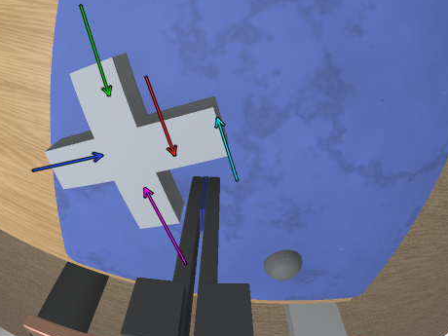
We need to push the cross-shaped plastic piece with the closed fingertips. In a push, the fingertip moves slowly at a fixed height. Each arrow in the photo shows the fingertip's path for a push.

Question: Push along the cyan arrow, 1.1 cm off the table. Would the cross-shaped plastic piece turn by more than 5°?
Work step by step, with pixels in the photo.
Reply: The push goes from [237, 180] to [217, 118].
In the photo, it goes mostly up.
The center of mass is at [130, 147].
The push's line passes right of the center of mass.
Pushing up, right of the center of mass, turns it counterclockwise.
Answer: Yes
